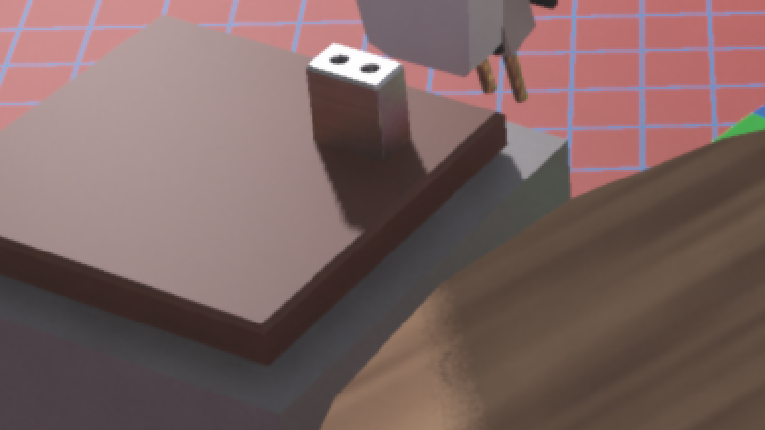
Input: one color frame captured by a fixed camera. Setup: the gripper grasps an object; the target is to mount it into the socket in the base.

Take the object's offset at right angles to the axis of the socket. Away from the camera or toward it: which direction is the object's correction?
Away from the camera.
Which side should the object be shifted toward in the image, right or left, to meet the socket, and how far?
Left, 13.8 mm
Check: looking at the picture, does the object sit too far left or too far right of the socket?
Too far right
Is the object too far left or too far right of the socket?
right
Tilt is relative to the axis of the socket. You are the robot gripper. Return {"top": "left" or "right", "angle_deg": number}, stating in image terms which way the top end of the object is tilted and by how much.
{"top": "left", "angle_deg": 9}
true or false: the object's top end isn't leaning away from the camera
true
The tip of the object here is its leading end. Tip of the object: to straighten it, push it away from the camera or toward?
Toward
